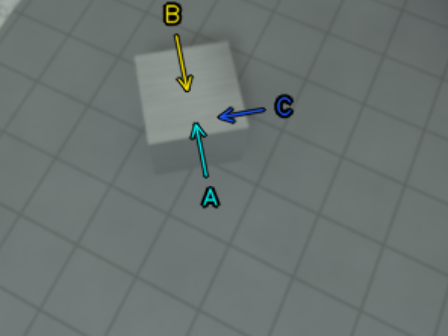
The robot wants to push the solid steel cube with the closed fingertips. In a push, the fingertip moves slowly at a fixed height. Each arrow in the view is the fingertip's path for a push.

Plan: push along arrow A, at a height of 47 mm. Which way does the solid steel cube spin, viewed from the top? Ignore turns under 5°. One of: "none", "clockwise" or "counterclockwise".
none
